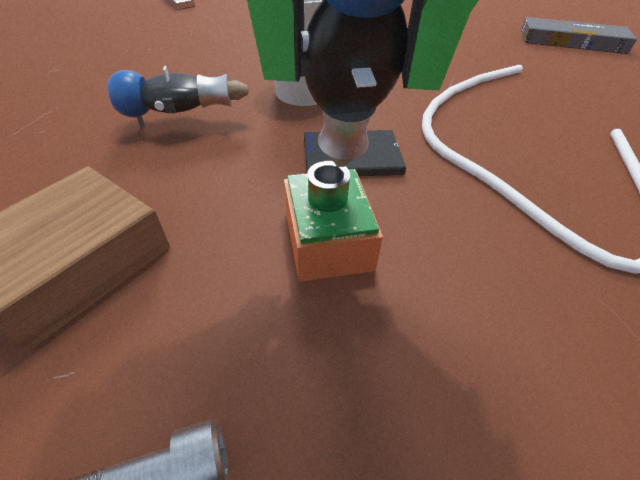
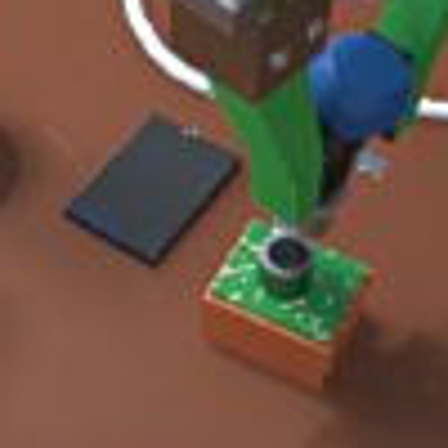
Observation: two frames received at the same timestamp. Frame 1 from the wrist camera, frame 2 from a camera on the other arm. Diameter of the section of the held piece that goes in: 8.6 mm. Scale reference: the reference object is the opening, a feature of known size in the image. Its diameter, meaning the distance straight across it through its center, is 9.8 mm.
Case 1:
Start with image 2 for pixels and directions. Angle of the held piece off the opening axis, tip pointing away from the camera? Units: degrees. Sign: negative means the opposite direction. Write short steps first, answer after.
If it were straight, the held piece would be seen about 37° from end-on
It's seen about 35° from end-on
Its upper end leans 37 - 35 = 2° closer to the camera, so its tip points farther from the camera
=> 2
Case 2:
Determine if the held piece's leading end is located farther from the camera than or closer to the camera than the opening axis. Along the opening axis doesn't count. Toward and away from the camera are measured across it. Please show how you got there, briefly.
Image 2: tip at (292, 233), opening at (287, 253)
Image 1: tip at (340, 163), opening at (328, 174)
Let g be the gap along the axis, d the offset away from image 2's camera, and s the offset to the right in image 2
s ≈ 0.4 mm
In image 2 it looks 5.0 mm out along the axis: 0.59 g + 0.81 d = 5.0
In image 1 it looks 3.4 mm across the axis (right is positive): 0.85 d + 0.52 s = 3.4
Solving: g = 3.3 mm, d = 3.8 mm
=> Farther
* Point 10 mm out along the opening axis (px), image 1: (330, 147)
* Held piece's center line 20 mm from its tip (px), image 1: (347, 109)
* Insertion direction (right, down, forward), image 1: [-0.02, 0.67, 0.74]
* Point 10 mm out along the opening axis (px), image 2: (291, 228)
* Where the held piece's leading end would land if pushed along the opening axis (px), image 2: (291, 241)
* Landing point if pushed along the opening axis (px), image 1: (339, 171)
